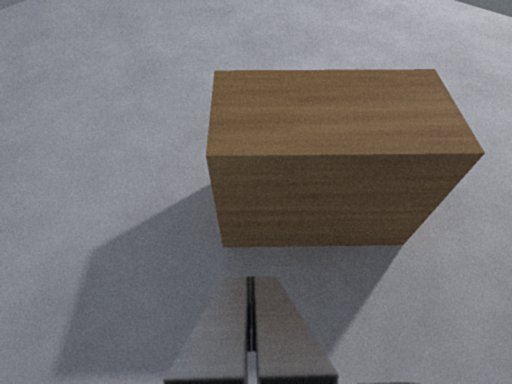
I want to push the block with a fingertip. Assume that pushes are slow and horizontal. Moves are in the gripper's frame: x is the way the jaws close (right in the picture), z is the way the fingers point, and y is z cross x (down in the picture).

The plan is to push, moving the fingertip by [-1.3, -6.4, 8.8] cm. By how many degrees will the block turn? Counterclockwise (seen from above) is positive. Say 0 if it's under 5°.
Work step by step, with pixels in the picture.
The push goes from [250, 297] to [222, 87].
In the picture, it goes mostly up.
The center of mass is at [318, 166]. Projected to the push's height, it's at [330, 122].
The push's line passes left of the center of mass.
Pushing up, left of the center of mass, turns it clockwise.
Answer: -41

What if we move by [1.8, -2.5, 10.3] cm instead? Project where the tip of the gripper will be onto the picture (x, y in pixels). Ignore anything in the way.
[278, 153]

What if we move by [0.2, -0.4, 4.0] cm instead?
[253, 230]

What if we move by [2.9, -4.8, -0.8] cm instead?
[366, 154]
